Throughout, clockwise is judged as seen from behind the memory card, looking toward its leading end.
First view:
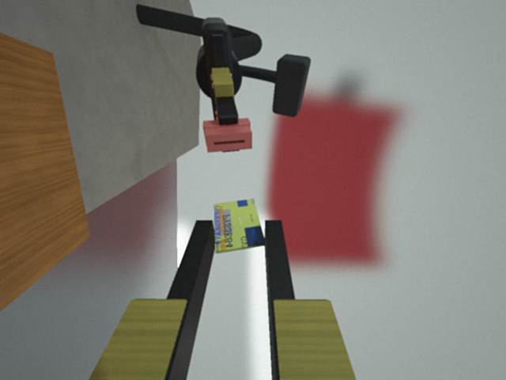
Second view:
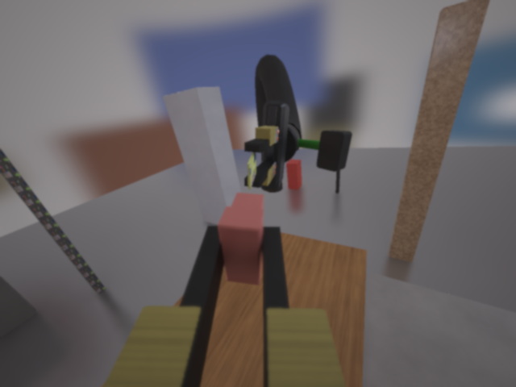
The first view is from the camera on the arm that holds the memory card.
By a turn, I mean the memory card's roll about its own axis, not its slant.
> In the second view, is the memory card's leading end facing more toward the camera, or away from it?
toward
